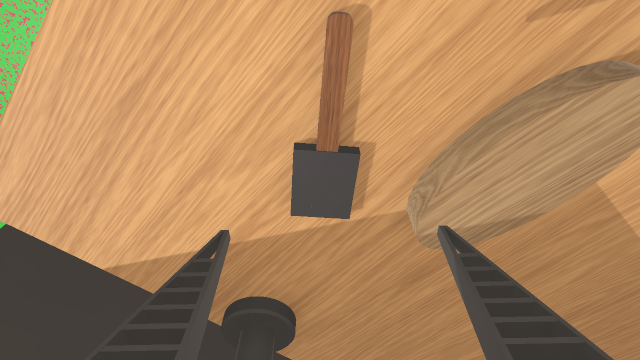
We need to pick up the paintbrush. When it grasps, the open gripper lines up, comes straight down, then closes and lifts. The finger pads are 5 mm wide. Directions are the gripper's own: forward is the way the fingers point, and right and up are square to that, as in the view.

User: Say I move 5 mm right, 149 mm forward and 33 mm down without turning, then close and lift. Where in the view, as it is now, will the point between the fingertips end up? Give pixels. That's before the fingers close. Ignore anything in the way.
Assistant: (332, 141)

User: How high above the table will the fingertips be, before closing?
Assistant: 6 mm

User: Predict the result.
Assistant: It's held firmly, and lifts cleanly.

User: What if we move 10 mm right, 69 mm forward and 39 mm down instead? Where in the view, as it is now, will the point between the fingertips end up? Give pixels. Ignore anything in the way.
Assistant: (344, 206)
